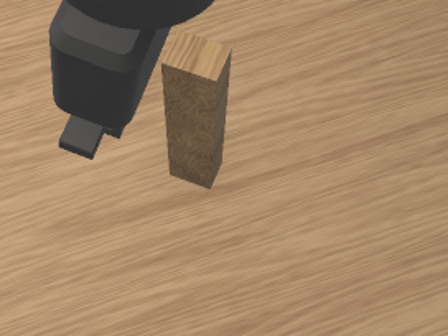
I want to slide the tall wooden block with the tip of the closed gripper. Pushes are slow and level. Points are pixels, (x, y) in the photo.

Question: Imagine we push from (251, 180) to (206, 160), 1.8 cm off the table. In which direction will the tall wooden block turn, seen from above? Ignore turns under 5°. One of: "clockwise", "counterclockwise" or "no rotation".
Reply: no rotation
